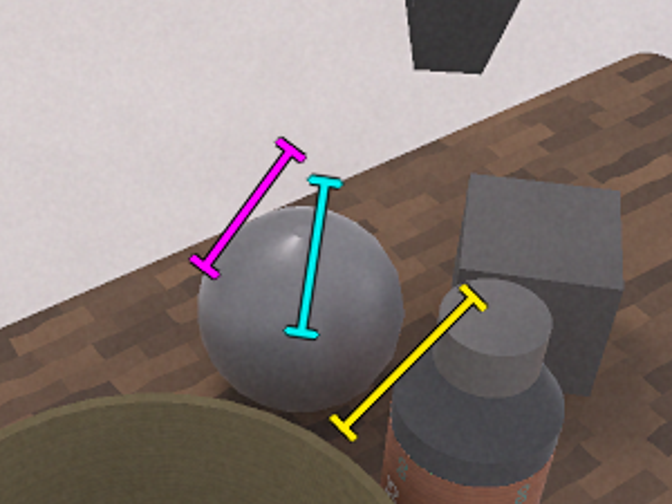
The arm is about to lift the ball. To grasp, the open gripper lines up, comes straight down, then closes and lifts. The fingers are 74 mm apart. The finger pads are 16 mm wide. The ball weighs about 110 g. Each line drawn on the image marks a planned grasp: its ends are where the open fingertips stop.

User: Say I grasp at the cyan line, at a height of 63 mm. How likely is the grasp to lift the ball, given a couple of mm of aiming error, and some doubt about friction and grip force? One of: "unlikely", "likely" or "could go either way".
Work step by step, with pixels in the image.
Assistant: Open fingertips: (301, 332) and (325, 181)
Way in: clear.
The fingers overlap it by 7 mm from their tips.
They meet a corner or a slope.
That's too steep for friction to hold.
Answer: unlikely
